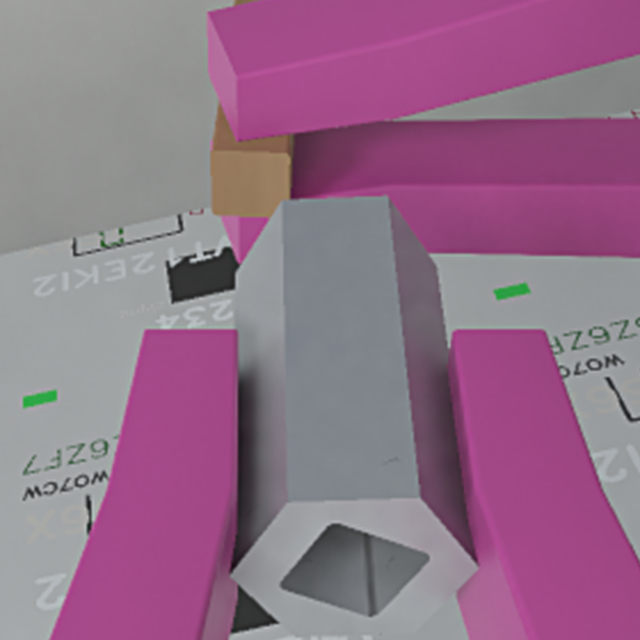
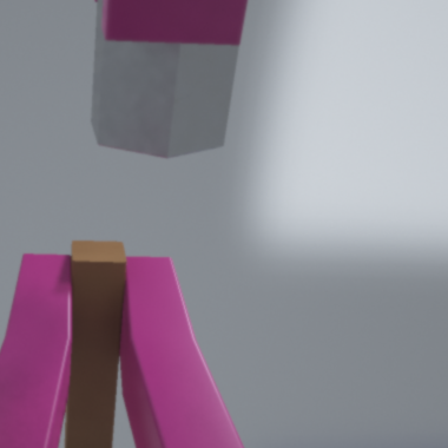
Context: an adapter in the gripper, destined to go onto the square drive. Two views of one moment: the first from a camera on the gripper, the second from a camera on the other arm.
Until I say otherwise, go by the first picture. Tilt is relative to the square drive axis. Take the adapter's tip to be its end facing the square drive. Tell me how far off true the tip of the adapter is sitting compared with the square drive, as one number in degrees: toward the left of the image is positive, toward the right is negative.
4°
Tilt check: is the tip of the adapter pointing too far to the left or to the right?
left
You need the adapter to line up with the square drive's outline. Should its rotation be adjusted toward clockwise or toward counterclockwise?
It should be adjusted toward counterclockwise.
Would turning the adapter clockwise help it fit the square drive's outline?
No.
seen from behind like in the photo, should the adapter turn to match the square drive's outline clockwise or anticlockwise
anticlockwise
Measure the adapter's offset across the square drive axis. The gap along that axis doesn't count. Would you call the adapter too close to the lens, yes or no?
Yes
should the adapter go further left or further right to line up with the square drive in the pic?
further left
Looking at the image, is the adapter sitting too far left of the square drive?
No
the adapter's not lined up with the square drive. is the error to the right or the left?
to the right
